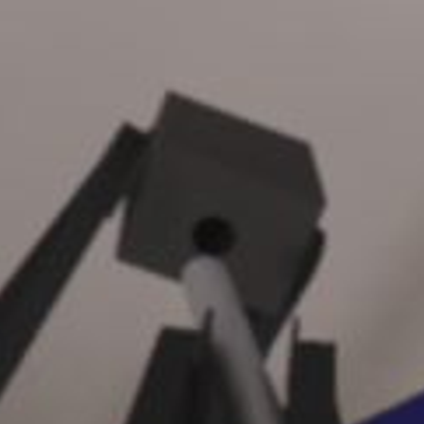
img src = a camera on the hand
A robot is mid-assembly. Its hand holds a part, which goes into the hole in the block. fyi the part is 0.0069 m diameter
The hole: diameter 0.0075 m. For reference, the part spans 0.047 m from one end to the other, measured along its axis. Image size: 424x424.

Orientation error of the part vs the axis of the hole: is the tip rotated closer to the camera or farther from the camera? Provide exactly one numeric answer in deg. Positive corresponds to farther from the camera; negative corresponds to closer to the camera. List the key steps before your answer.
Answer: Tip at (204, 278)
30 mm back along its center line: (244, 389)
If it were straight, that would be at (207, 375)
The difference has a component of 15.4 px farther from the camera
At about 6.87 px/mm, that's 15.4 / 6.87 = 2.2 mm
Its tail end leans asin(2.2 / 30) = 4° that way, so its tip points closer to the camera
=> -4

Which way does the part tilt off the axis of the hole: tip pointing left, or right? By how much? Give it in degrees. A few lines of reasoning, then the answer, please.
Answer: Tip at (204, 278)
30 mm back along its center line: (244, 389)
If it were straight, that would be at (207, 375)
The difference has a component of 37.5 px right
At about 8.21 px/mm, that's 37.5 / 8.21 = 4.6 mm
Its tail end leans asin(4.6 / 30) = 9° that way, so its tip points left
=> 9° left

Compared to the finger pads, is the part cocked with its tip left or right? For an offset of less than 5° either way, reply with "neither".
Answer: Left

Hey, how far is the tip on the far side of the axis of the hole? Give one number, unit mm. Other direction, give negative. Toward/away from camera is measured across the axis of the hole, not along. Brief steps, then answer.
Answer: Tip at (204, 278), hole at (213, 236)
Gap along the axis ≈ 25.5 mm
Pushed straight in, it lands at (204, 215)
Its miss has a component of 21.0 px closer to the camera
Scale that way ≈ 5.52 px/mm
Offset = 21.0 / 5.52 = 3.8 mm
=> -3.8

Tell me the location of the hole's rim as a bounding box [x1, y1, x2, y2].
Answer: [191, 216, 236, 256]

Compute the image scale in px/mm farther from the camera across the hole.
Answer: 5.5

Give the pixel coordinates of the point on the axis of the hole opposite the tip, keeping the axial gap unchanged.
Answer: (216, 301)
